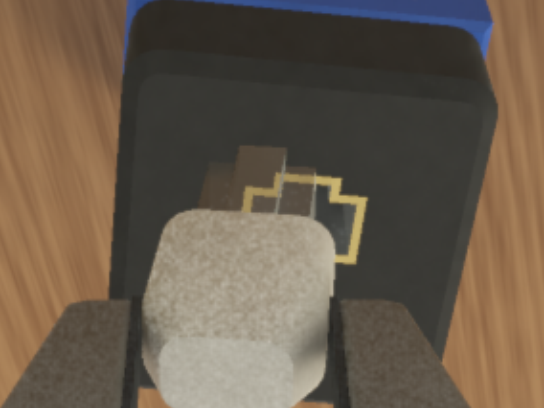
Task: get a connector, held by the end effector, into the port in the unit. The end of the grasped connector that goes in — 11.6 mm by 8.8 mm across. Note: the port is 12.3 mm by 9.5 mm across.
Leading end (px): (262, 190)
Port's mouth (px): (301, 225)
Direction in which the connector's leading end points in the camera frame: [0.11, -0.58, 0.81]
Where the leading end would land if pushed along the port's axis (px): (261, 148)
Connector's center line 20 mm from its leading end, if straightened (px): (265, 293)

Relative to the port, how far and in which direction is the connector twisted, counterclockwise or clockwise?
It's twisted 6° counterclockwise.

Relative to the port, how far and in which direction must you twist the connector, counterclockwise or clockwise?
Twist it 6° clockwise.

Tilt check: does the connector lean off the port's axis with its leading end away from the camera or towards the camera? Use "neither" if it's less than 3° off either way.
neither

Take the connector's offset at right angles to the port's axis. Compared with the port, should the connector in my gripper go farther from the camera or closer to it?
It should go farther from the camera.

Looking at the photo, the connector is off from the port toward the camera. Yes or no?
Yes

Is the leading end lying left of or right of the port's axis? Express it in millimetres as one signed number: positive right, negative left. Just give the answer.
-4.2

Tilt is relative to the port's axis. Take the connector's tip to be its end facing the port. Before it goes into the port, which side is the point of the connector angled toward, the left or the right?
It's angled toward the right.

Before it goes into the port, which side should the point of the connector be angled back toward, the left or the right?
It should be angled back toward the left.
